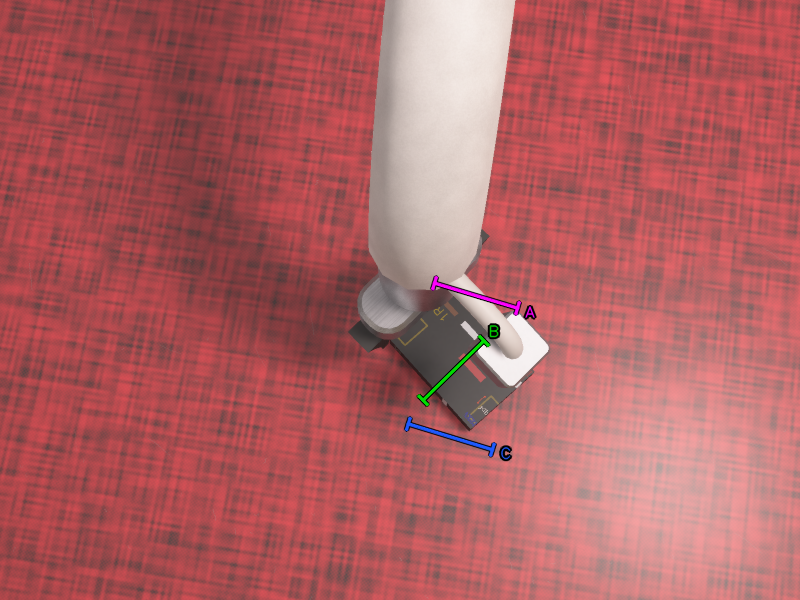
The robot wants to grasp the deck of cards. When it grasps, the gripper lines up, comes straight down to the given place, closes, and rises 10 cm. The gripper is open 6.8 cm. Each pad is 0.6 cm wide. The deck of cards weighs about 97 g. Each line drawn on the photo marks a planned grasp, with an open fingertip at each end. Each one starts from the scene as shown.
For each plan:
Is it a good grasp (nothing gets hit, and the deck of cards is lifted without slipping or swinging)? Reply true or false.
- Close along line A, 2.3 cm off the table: false
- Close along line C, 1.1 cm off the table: false
